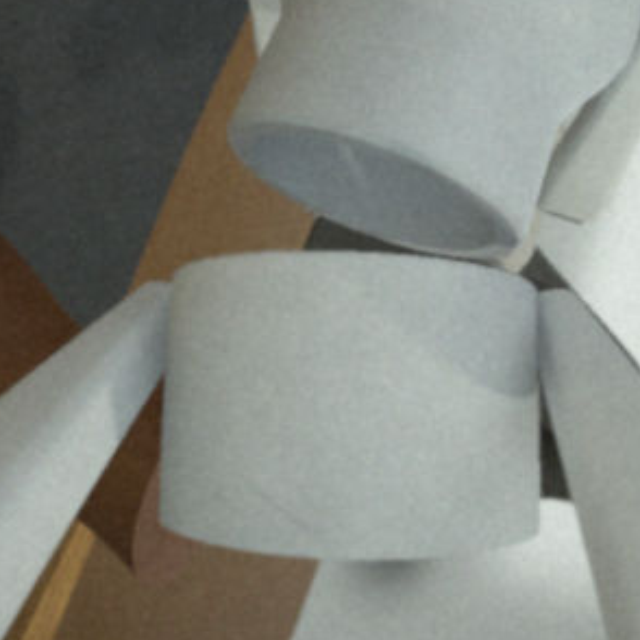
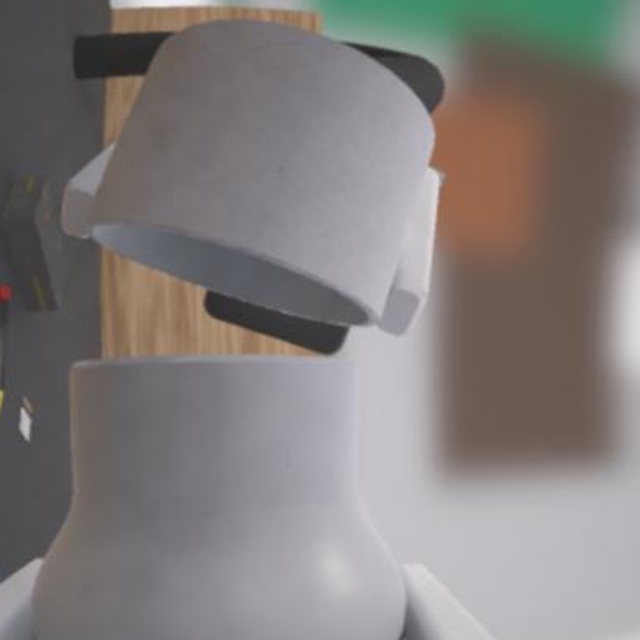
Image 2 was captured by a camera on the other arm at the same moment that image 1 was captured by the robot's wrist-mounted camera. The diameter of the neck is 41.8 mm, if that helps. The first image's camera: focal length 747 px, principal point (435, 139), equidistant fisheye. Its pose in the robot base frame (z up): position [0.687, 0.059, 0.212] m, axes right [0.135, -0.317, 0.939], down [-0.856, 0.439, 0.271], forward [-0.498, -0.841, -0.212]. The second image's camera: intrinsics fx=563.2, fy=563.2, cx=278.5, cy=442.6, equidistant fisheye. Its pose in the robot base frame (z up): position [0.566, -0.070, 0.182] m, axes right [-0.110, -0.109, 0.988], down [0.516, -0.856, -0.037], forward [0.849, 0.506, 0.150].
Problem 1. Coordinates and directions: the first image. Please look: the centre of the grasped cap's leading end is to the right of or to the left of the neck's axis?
right
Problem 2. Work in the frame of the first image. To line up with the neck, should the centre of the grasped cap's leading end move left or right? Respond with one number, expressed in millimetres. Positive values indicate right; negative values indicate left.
-2.2
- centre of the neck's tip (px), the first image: (370, 198)
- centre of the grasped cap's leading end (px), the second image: (230, 277)
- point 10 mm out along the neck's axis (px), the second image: (214, 294)
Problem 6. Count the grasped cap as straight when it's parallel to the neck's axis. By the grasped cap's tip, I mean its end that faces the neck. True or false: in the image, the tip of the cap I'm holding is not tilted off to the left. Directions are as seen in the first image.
False
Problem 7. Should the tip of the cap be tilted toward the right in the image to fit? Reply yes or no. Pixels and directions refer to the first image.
yes
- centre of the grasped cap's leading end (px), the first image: (354, 292)
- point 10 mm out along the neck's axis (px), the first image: (344, 268)
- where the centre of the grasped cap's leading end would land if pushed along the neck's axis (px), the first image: (387, 203)
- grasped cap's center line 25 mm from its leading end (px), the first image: (349, 490)
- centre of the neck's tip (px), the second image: (214, 361)
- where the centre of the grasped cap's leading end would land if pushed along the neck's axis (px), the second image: (229, 361)
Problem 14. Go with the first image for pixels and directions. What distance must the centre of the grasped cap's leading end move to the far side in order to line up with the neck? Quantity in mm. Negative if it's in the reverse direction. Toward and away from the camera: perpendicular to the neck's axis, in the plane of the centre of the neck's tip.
+0.6
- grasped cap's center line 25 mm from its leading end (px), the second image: (282, 132)
